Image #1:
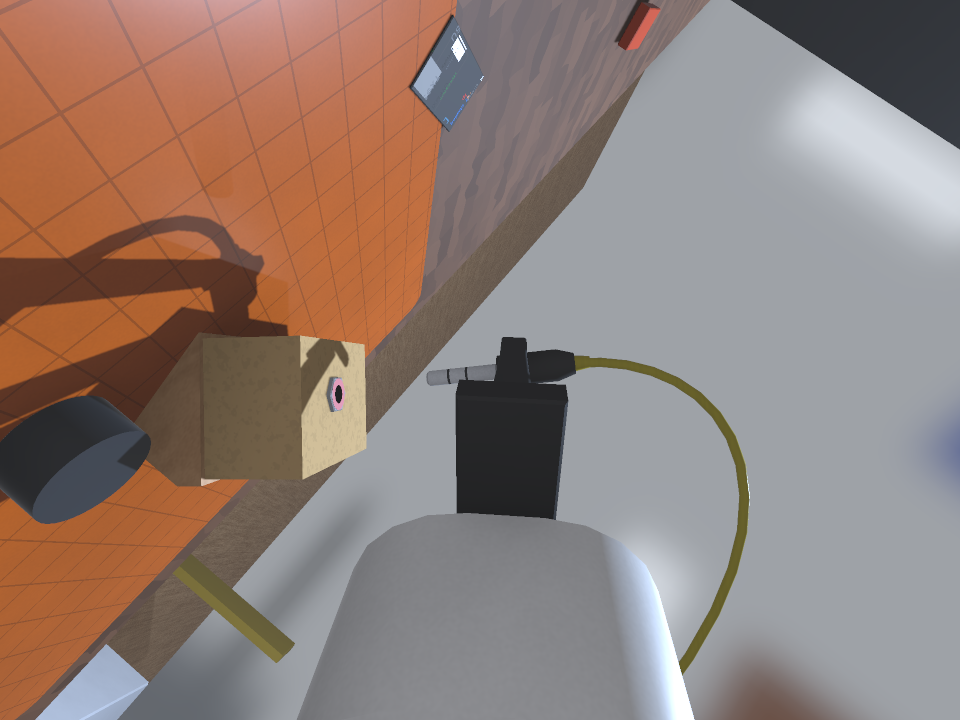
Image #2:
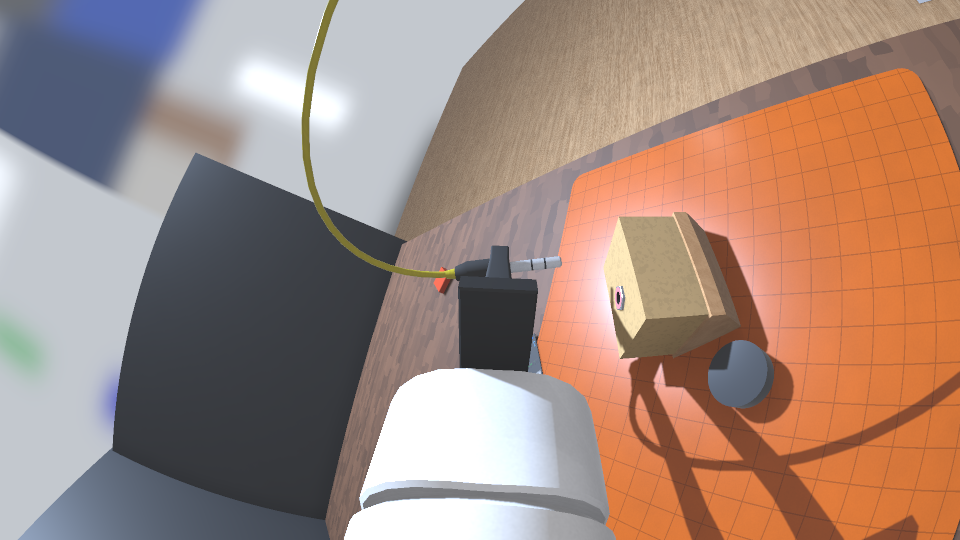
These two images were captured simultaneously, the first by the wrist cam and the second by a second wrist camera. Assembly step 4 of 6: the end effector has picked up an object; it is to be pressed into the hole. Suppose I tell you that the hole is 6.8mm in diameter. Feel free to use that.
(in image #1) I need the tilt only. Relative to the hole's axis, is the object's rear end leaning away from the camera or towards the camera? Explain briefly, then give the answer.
If it were straight, the object would be seen about 78° from end-on
It's seen about 75° from end-on
Its rear end leans 78 - 75 = 3° towards the camera, so its tip points away from the camera
Final answer: towards
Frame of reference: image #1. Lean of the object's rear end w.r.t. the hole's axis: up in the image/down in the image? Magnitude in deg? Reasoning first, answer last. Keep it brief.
Tip at [427, 378]
50 mm back along its center line: [547, 366]
If it were straight, that would be at [548, 376]
The difference has a component of 10.2 px up in the image
At about 2.47 px/mm, that's 10.2 / 2.47 = 4.1 mm
Its rear end leans asin(4.1 / 50) = 5° that way, so its tip points down in the image
Final answer: up, 5°
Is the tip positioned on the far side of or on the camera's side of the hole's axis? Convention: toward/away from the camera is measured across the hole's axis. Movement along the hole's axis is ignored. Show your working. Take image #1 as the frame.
Image #1: tip at [427, 378], hole at [338, 394]
Image #2: tip at [561, 261], hole at [618, 298]
Let g be the gap along the axis, d the offset away from image #1's camera, and s the offset downward in image #1
s ≈ -5.4 mm
In image #1 it looks 35.8 mm out along the axis: 0.93 g + 0.37 d + 0.01 s = 35.8
In image #2 it looks -21.9 mm across the axis (down is positive): -0.87 d - 0.48 s = -21.9
Solving: g = 27.4 mm, d = 28.2 mm
Final answer: far side
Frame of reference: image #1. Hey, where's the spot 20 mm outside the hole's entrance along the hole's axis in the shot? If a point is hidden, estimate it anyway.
[391, 393]
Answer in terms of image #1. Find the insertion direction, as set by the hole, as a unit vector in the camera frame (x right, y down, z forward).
[-0.99, 0.02, 0.10]
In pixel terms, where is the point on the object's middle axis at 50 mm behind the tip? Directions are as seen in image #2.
[474, 271]
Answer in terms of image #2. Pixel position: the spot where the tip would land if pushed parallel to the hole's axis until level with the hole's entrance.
[607, 260]
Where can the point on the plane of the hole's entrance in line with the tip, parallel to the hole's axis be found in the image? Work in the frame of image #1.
[364, 380]
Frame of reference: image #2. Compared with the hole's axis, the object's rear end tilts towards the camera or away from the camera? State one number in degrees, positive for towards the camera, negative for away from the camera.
-2
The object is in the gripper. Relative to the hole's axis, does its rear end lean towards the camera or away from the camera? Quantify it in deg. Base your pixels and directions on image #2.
away, 2°
